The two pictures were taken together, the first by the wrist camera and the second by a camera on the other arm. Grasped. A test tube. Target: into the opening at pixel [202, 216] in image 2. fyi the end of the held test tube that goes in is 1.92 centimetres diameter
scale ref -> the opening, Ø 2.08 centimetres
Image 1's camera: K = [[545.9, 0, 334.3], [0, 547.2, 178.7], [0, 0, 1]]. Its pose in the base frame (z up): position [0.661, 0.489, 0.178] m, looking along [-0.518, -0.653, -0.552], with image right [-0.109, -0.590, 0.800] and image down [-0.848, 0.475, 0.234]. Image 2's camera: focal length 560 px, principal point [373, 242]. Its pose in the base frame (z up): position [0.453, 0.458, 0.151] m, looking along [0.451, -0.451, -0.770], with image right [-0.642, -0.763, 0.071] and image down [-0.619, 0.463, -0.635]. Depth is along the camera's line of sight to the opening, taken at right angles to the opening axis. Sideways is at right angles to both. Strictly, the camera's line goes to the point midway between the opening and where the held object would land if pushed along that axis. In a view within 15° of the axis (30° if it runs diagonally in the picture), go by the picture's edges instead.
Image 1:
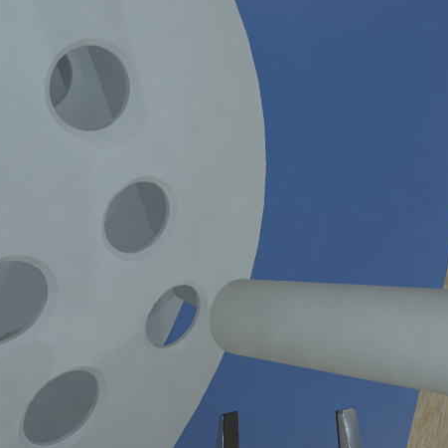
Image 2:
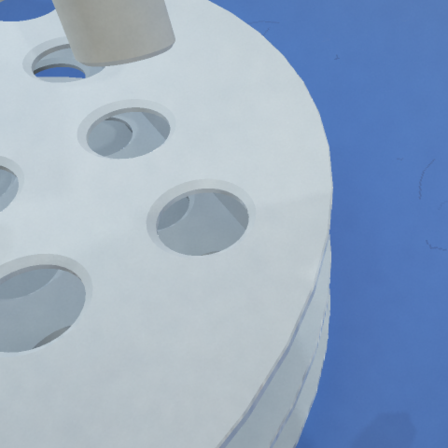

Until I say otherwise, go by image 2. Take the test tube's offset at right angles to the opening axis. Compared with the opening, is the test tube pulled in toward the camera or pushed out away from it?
Pushed out
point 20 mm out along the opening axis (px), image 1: [220, 343]
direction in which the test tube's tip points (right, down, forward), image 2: [0.11, 0.83, 0.55]
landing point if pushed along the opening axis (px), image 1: [161, 275]
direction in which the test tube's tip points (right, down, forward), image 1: [-0.75, 0.09, 0.66]
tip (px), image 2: [128, 53]
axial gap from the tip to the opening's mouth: 32.3 mm
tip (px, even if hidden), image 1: [237, 315]
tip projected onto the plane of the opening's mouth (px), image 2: [163, 172]
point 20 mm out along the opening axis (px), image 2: [185, 149]
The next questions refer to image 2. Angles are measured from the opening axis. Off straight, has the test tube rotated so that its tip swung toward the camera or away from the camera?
Toward the camera
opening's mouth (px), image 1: [177, 318]
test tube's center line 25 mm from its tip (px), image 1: [304, 323]
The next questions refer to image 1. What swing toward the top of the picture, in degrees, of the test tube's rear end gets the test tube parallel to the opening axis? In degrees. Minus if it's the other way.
-12
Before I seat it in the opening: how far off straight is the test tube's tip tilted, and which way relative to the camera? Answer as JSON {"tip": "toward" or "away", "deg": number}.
{"tip": "away", "deg": 16}
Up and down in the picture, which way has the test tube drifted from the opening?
Up
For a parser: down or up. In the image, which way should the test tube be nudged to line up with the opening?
down
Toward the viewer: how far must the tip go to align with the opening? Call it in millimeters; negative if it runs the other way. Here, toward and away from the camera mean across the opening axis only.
-15.9
